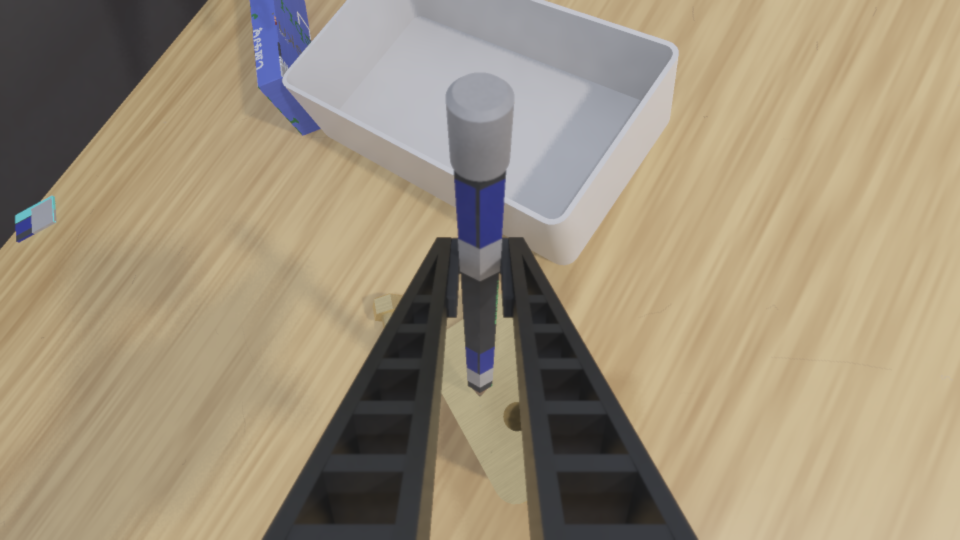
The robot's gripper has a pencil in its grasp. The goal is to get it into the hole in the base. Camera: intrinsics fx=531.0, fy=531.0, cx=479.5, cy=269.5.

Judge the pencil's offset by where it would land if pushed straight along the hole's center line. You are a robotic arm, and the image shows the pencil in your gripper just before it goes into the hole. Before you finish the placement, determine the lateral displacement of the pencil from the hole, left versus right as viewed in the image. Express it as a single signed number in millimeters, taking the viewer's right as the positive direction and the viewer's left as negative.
-13 mm
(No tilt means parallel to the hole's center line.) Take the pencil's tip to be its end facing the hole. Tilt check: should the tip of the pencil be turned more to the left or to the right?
right
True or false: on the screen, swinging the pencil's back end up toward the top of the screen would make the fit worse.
True
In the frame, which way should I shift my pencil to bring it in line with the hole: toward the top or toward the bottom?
bottom
